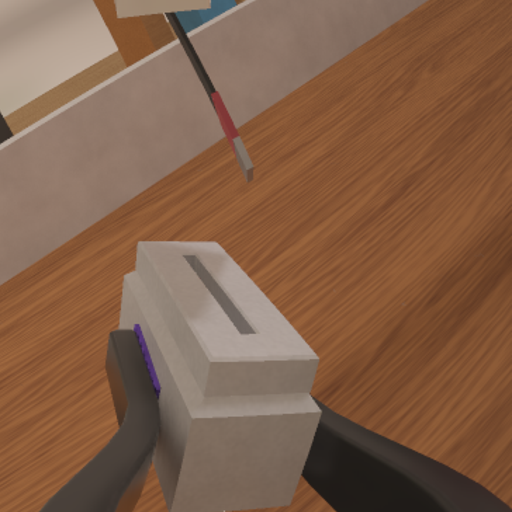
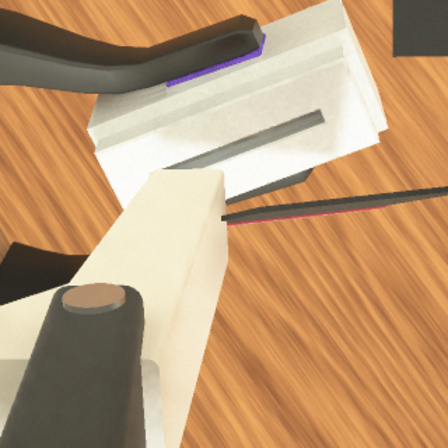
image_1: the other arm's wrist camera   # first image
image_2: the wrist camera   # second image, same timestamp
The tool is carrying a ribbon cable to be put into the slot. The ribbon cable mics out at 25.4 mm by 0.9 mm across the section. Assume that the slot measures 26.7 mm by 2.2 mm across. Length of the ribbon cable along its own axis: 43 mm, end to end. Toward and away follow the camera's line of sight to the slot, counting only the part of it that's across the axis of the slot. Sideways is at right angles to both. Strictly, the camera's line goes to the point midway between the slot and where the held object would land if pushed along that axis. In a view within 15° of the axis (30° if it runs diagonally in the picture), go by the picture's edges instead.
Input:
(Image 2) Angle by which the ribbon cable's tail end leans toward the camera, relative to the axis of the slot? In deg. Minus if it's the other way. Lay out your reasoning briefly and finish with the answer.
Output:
Leading end at [268, 218]
30 mm back along its center line: [343, 204]
If it were straight, that would be at [271, 356]
The difference has a component of 125.2 px toward the camera
At about 8.1 px/mm, that's 125.2 / 8.1 = 15.5 mm
Its tail end leans asin(15.5 / 30) = 31° that way, so its leading end points away from the camera
=> 31
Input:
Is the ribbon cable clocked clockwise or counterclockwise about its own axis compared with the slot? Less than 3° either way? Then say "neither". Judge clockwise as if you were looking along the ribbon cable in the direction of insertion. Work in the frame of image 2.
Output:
Clockwise
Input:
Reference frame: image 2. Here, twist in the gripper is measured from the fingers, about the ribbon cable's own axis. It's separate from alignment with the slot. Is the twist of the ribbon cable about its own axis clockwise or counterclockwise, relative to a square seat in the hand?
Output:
Counterclockwise
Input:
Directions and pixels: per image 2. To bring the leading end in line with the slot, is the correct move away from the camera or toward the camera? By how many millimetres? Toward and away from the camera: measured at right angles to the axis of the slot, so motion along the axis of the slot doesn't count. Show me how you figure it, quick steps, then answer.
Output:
Image 2: leading end at [268, 218], slot at [236, 149]
Image 1: leading end at [250, 176], slot at [216, 288]
Let g be the gap along the axis, d the offset away from image 2's camera, and s the offset to the right in image 2
s ≈ 4.4 mm
In image 2 it looks 9.0 mm out along the axis: 0.43 g + 0.9 d - 0.03 s = 9.0
In image 1 it looks 15.9 mm out along the axis: 0.93 g + 0.38 s = 15.9
Solving: g = 15.3 mm, d = 2.8 mm
=> 2.8 mm toward
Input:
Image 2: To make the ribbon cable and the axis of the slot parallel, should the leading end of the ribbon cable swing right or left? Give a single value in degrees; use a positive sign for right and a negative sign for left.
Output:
15
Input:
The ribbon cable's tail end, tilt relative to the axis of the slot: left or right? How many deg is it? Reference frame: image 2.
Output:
15° right
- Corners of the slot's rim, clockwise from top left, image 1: [182, 253], [195, 253], [257, 332], [241, 333]
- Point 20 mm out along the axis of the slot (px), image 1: [233, 146]
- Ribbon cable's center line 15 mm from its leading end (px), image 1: [203, 78]
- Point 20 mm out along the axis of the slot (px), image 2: [234, 217]
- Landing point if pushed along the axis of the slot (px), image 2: [266, 165]
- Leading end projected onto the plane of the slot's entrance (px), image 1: [235, 279]
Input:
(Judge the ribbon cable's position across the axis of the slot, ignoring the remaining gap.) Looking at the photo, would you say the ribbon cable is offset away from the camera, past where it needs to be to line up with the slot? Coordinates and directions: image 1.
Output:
Yes
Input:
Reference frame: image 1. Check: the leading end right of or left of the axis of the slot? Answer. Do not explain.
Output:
Right
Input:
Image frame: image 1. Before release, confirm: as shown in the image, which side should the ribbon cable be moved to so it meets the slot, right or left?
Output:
Left
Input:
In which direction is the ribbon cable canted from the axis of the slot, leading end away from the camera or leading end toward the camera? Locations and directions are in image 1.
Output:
Toward
